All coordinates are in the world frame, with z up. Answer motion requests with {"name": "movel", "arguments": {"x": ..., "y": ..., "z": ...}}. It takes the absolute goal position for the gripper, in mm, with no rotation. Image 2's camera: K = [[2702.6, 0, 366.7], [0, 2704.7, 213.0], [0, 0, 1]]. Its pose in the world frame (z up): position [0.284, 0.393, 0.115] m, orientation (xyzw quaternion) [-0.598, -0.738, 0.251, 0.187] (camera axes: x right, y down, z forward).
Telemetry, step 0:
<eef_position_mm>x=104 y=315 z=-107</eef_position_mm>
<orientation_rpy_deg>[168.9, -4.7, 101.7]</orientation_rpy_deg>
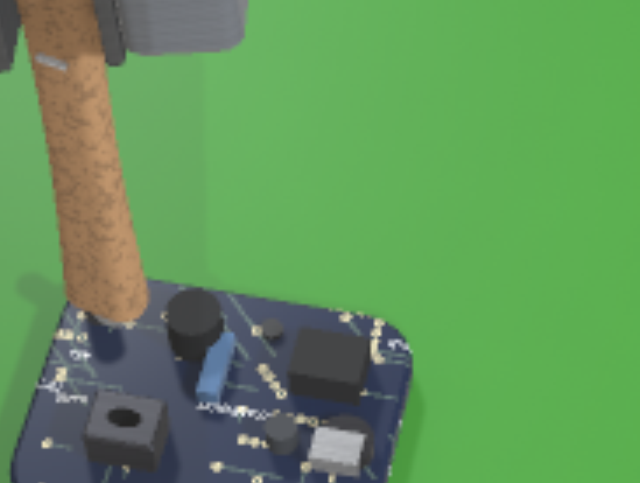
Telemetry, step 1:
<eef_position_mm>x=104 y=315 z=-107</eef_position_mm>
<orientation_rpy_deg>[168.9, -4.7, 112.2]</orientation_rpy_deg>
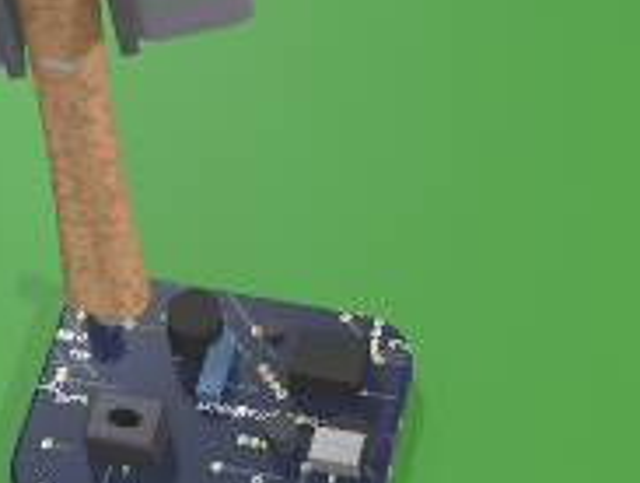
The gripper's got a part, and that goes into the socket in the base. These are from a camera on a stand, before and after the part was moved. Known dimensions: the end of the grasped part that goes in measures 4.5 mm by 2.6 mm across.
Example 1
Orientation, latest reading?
[168.9, -4.7, 112.2]
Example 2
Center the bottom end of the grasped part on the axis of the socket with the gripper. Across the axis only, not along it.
{"name": "movel", "arguments": {"x": 106, "y": 315, "z": -107}}
